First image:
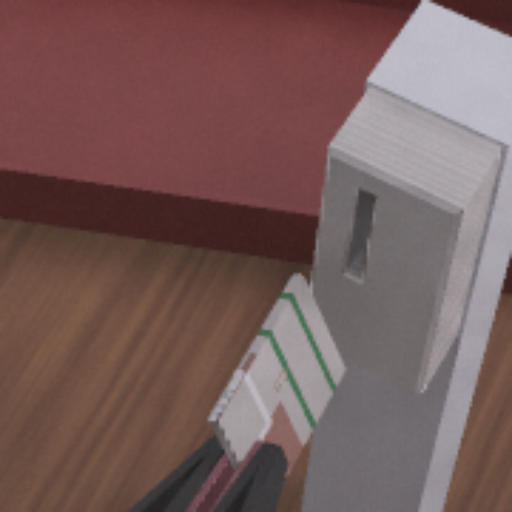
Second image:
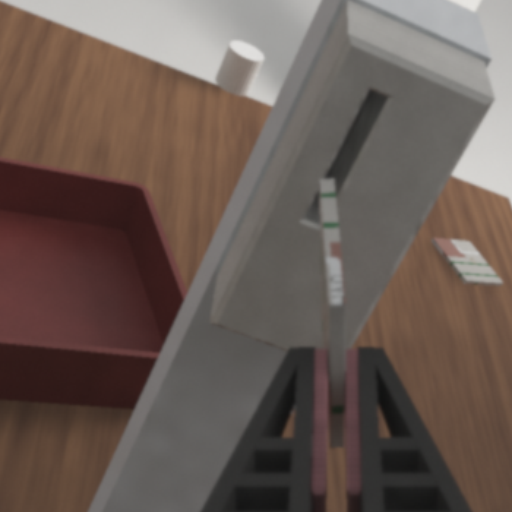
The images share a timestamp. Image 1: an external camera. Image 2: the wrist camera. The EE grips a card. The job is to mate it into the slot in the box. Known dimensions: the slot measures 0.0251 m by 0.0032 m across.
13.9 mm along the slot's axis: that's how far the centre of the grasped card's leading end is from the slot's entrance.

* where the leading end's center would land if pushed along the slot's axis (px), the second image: (327, 203)
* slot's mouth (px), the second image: (344, 161)
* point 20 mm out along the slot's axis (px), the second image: (345, 224)
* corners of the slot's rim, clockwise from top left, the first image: (357, 189), (374, 197), (360, 282), (344, 274)
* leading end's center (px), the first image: (320, 321)
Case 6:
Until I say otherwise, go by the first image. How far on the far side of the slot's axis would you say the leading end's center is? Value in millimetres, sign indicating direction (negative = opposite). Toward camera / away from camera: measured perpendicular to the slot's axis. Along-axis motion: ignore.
+8
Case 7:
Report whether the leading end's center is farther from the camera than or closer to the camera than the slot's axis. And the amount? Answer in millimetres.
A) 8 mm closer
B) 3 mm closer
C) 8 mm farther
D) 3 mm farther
C
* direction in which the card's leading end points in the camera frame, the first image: [0.46, -0.65, 0.60]
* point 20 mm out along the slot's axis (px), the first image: (304, 319)
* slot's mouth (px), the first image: (358, 236)
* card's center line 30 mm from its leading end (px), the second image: (336, 370)
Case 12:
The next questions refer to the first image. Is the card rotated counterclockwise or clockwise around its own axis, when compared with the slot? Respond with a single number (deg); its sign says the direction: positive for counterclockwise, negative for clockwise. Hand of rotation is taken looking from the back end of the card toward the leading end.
+25
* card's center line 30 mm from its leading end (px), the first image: (242, 458)
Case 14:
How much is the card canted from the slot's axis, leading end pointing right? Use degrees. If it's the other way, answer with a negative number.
-3
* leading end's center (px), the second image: (327, 247)
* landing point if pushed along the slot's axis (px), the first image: (357, 265)
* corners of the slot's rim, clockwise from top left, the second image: (369, 90), (388, 98), (321, 228), (303, 220)
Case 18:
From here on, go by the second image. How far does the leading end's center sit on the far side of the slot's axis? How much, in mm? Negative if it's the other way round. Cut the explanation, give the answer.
+8
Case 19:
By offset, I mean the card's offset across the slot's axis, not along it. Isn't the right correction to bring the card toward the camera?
Yes
